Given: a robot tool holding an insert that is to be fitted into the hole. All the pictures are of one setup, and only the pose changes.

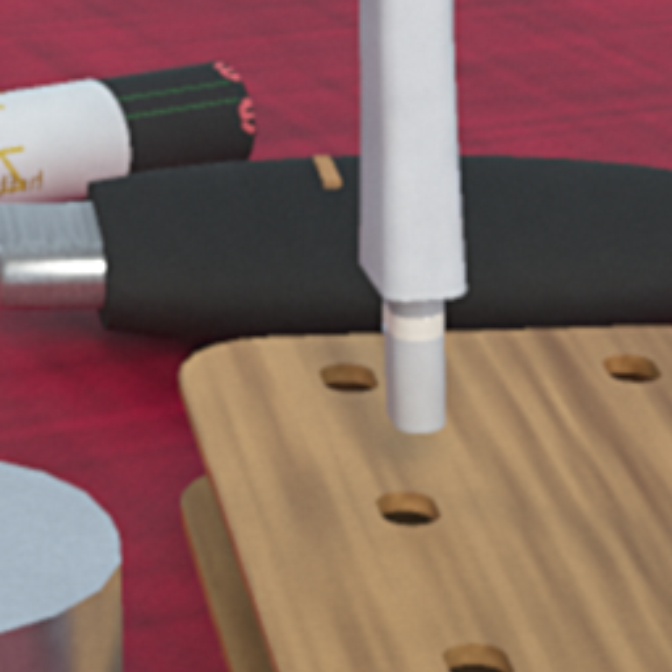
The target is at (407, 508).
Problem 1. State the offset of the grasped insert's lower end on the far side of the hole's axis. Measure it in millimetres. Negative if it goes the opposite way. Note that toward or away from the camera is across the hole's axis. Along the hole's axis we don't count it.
4.6
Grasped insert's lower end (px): (415, 419)

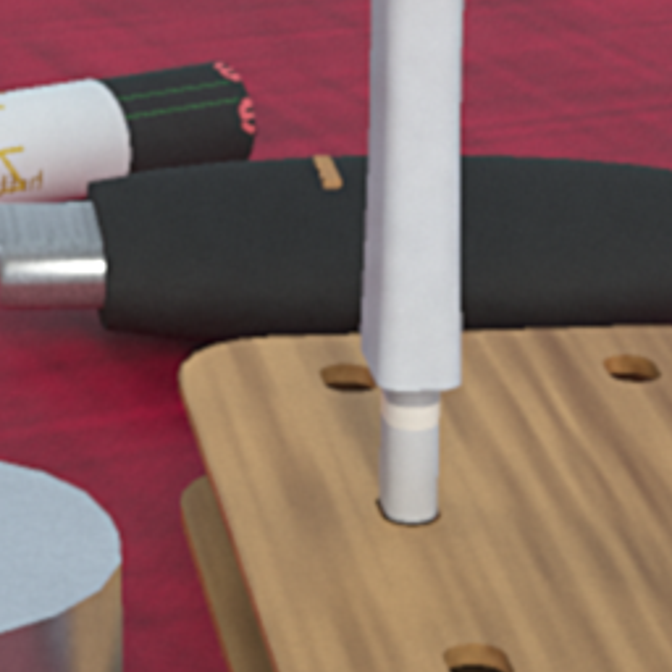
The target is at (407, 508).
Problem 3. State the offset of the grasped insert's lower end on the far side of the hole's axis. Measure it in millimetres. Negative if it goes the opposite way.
0.0
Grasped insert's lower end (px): (408, 507)

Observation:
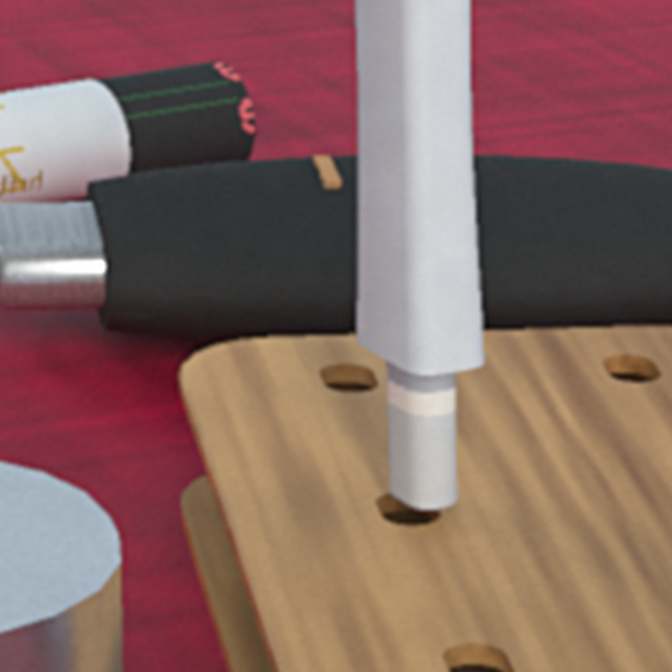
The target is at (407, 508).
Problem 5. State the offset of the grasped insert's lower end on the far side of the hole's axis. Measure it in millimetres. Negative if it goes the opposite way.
0.1
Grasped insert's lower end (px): (423, 496)

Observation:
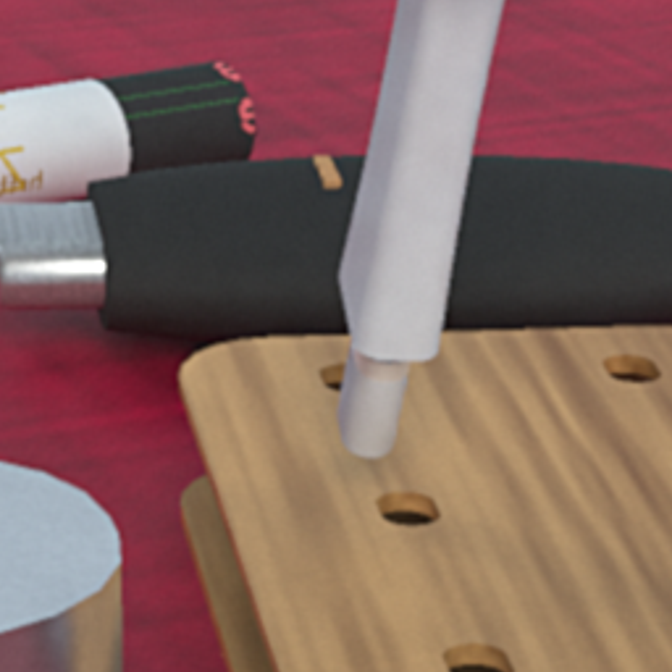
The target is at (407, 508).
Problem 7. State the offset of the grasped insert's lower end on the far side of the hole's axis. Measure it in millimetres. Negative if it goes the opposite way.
-0.5
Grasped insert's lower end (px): (364, 431)

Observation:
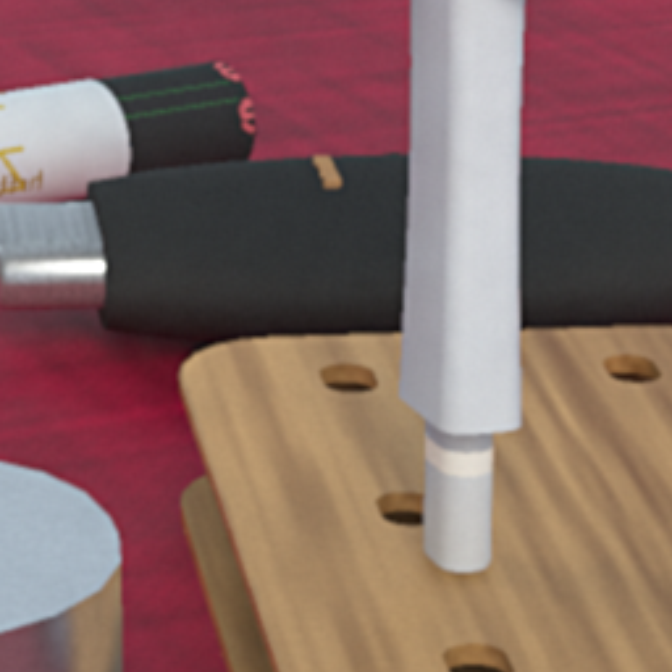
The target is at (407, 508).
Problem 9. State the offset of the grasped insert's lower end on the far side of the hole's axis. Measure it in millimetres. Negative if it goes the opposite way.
-12.2
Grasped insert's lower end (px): (457, 558)

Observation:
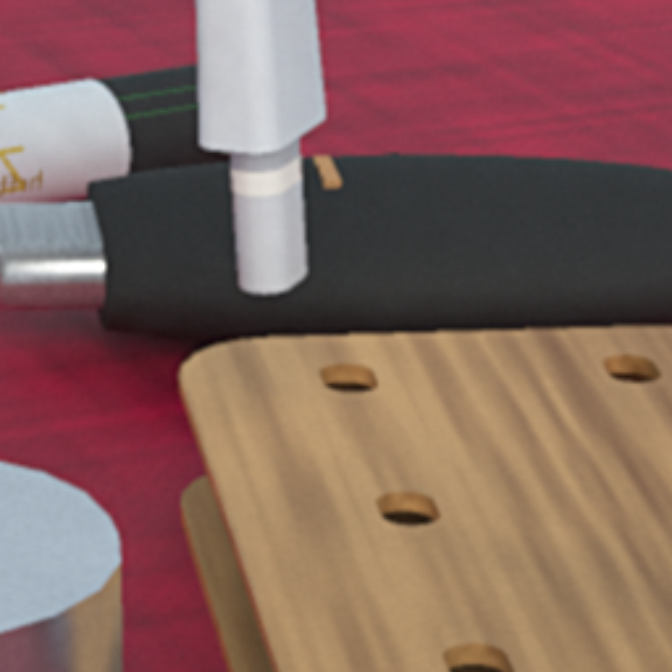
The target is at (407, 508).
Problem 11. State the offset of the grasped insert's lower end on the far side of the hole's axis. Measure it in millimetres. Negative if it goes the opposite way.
1.9
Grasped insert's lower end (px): (273, 280)

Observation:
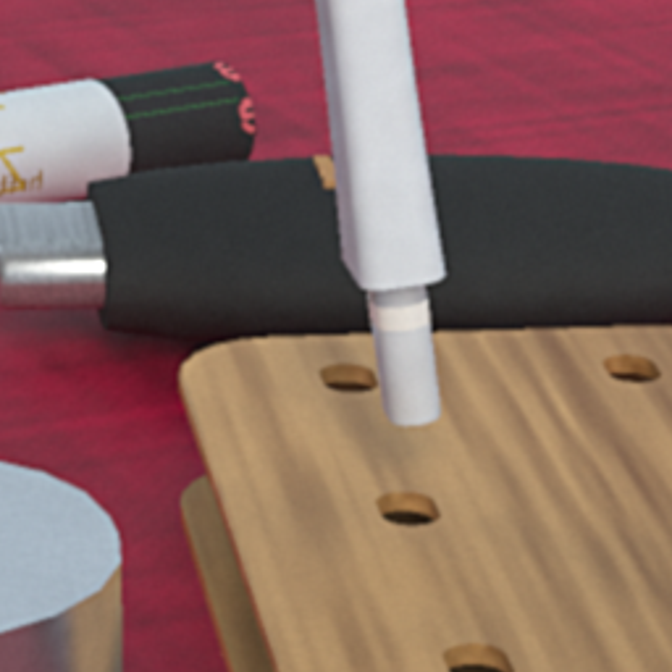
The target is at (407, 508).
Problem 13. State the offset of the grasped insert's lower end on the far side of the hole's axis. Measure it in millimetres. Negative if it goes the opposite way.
0.1
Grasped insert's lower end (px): (412, 412)

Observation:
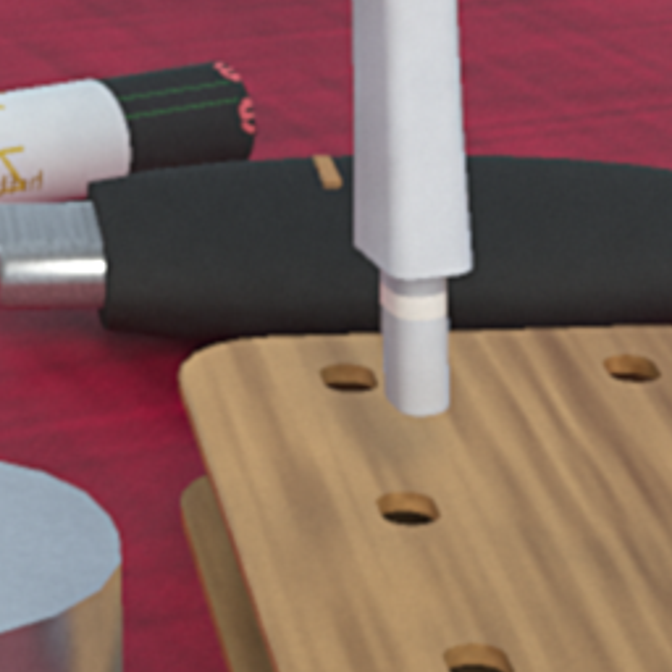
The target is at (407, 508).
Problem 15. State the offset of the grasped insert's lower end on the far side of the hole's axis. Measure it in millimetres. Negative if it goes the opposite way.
-1.2
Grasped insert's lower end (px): (417, 402)
